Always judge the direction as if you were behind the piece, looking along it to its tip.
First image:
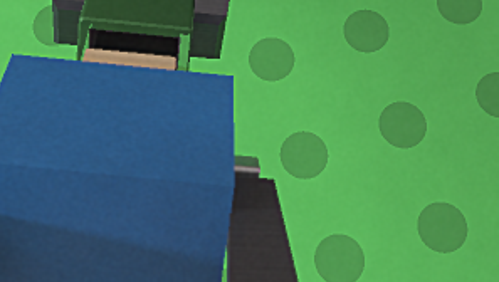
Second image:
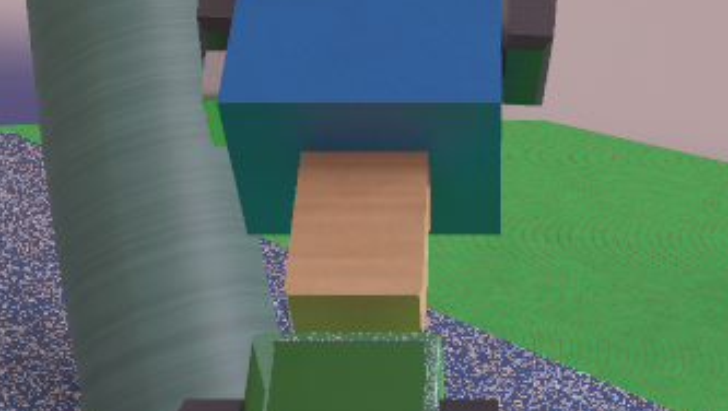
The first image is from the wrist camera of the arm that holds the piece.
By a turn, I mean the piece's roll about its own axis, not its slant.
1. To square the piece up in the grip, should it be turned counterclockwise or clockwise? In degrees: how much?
Counterclockwise, 4.7°
